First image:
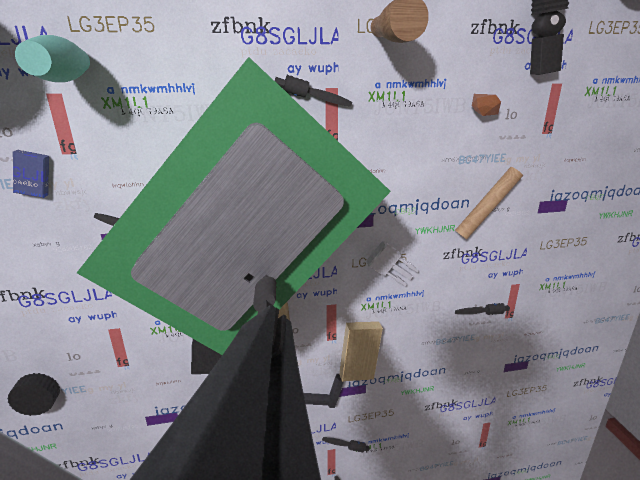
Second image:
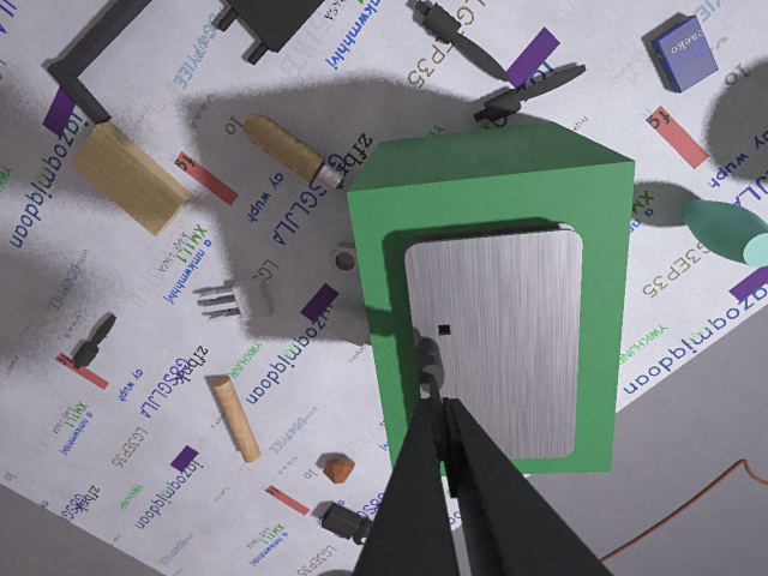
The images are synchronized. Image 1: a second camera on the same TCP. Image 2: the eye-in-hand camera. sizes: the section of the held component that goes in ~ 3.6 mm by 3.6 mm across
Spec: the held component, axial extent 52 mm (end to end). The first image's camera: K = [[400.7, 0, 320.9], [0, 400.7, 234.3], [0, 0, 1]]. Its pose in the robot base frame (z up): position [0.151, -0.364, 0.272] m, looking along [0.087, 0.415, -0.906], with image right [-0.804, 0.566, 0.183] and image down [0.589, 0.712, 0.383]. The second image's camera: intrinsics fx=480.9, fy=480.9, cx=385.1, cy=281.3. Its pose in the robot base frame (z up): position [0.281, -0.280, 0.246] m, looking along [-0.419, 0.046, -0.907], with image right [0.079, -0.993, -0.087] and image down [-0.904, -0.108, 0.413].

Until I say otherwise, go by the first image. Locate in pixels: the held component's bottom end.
(266, 279)
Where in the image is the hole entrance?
(249, 278)
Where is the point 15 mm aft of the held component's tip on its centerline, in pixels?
(264, 295)
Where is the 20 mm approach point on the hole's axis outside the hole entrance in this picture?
(250, 301)
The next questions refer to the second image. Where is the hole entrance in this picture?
(444, 329)
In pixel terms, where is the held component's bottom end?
(425, 343)
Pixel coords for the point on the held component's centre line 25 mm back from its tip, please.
(432, 387)
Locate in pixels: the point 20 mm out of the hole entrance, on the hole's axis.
(446, 365)
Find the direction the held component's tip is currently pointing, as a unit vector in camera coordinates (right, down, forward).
[0.00, -0.37, 0.93]
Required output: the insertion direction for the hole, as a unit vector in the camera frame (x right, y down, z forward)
[0.09, -0.41, 0.91]
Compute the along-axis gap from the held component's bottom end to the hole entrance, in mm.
0.4 mm
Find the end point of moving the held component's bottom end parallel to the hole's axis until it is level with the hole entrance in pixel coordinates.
(425, 342)
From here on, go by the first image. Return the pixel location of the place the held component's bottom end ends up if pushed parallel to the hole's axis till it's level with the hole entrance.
(266, 278)
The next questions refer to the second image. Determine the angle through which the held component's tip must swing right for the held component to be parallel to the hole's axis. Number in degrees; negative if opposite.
5.1
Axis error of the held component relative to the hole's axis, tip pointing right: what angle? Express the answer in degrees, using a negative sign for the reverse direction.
-5.1
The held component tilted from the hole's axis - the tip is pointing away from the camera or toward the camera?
Away
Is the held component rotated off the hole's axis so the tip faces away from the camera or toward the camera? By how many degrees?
Away, 2.4°
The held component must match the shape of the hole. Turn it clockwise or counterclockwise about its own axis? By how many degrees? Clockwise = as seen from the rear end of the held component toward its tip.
Can't tell exactly from this view: somewhere between 2.0° counterclockwise and 32.0° counterclockwise. I'd look again from closer, or from another side.
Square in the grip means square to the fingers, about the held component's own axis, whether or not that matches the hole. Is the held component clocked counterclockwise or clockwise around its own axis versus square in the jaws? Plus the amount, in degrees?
Can't tell exactly from this view: probably between 23.0° clockwise and 6.0° counterclockwise. I'd look again from closer, or from another side.
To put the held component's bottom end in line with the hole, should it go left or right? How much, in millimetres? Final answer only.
Right, 6.0 mm
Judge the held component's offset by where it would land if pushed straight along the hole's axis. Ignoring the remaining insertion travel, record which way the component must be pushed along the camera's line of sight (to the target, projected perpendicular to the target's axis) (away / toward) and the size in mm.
Toward, 4.7 mm
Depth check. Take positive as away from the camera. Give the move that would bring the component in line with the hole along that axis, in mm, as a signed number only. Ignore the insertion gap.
-4.7
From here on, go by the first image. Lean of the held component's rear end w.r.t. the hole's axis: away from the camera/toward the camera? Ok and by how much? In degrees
Toward, 2.1°
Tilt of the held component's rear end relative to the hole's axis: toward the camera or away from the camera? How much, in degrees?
Toward, 2.1°
